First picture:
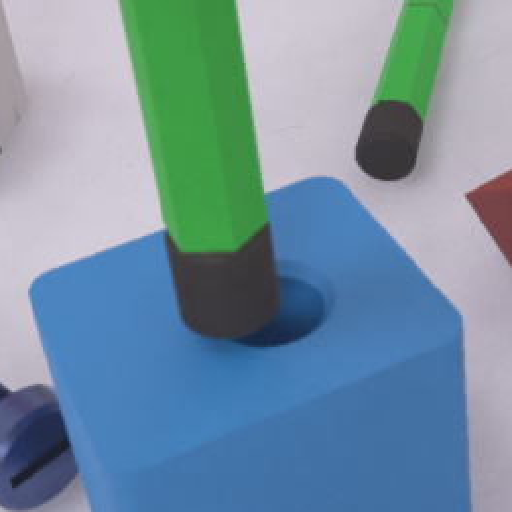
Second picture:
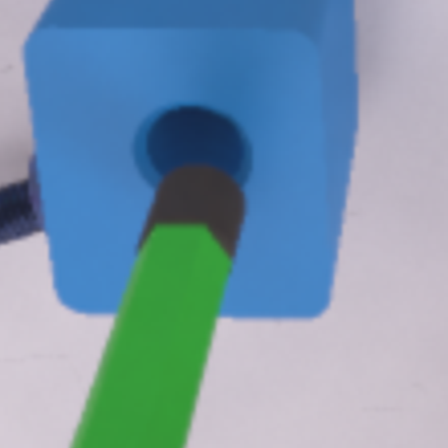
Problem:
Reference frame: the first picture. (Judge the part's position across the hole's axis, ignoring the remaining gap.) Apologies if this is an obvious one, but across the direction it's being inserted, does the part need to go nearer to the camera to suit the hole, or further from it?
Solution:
further

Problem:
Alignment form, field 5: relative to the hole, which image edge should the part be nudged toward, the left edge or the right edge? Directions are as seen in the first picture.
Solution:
Right edge

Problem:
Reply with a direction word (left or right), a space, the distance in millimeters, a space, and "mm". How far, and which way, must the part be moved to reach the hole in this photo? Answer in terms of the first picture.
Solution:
right 4 mm

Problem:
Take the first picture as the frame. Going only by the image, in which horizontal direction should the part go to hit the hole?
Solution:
Rightward
